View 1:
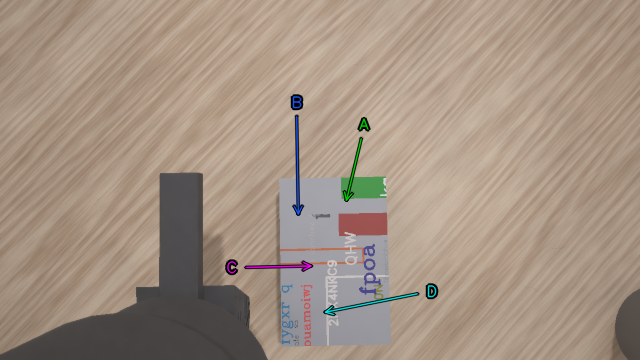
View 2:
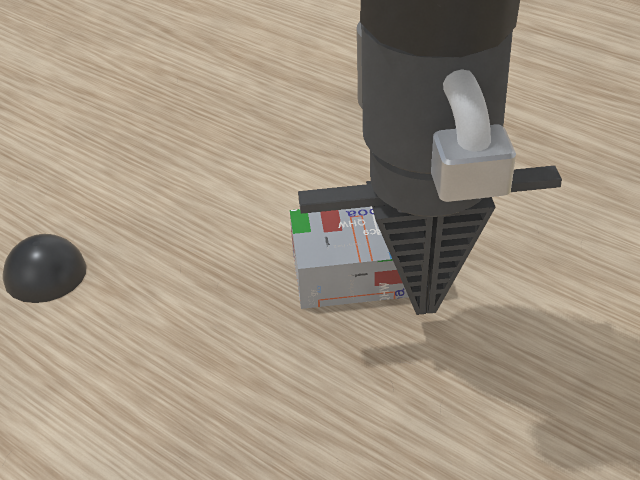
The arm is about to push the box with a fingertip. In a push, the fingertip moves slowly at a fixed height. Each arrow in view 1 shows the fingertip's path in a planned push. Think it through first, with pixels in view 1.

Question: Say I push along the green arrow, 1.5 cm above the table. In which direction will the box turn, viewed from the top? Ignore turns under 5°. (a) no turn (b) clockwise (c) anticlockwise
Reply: Center of mass: (333, 255)
Path: (361, 138) to (346, 200)
The line of the push goes through the center of mass.
That leaves almost no lever to turn it.
Answer: a
